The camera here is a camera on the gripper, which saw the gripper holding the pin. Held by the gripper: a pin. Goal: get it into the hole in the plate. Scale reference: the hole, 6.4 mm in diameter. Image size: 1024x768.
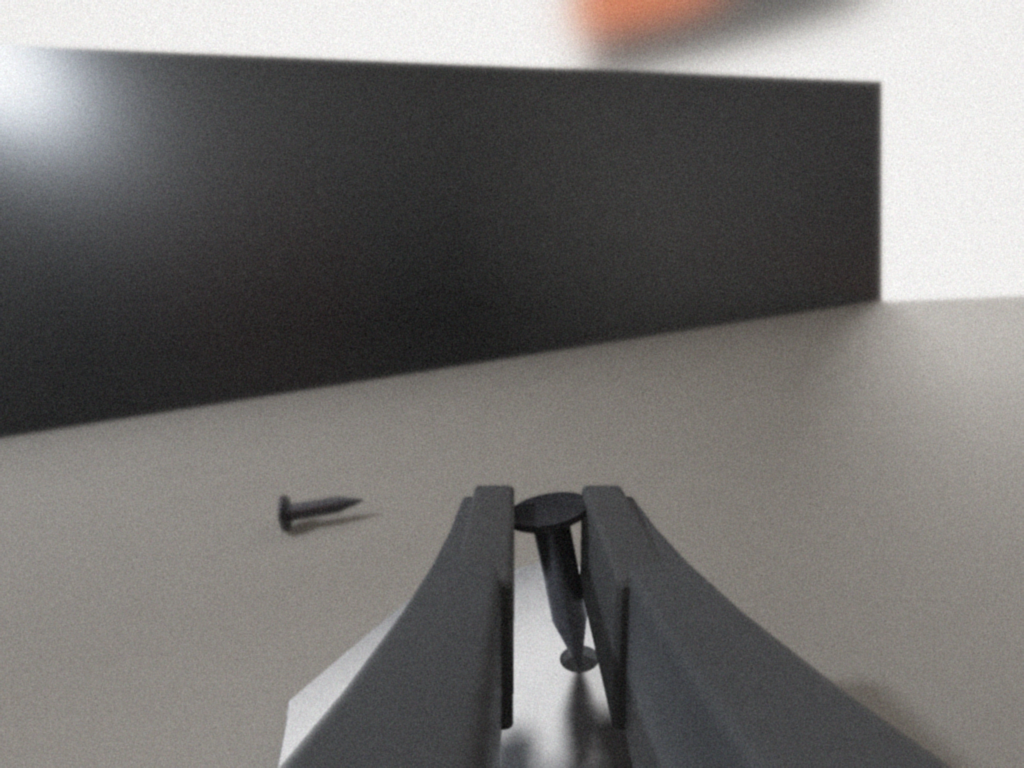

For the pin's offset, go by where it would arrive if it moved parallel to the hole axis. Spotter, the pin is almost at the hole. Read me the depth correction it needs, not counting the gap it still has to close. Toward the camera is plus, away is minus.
-1.8 mm
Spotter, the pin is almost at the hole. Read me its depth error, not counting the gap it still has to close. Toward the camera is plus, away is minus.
+1.8 mm
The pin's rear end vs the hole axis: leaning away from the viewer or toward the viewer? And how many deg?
1° away
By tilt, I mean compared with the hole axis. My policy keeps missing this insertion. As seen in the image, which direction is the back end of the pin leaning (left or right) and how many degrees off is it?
Left, 5 degrees
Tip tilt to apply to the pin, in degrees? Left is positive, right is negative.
+5°
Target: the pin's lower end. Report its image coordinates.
[579, 665]
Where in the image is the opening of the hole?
[579, 658]
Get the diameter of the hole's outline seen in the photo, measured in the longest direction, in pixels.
40
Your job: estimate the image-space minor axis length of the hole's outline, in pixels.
28
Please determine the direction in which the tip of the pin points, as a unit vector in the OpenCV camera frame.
[0.20, 0.97, 0.13]
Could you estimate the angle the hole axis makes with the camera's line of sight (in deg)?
52
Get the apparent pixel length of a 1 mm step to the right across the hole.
6.2
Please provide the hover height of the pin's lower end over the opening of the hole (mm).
0.2
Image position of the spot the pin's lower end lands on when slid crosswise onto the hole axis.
[579, 657]
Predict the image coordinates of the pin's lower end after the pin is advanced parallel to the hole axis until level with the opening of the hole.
[579, 666]
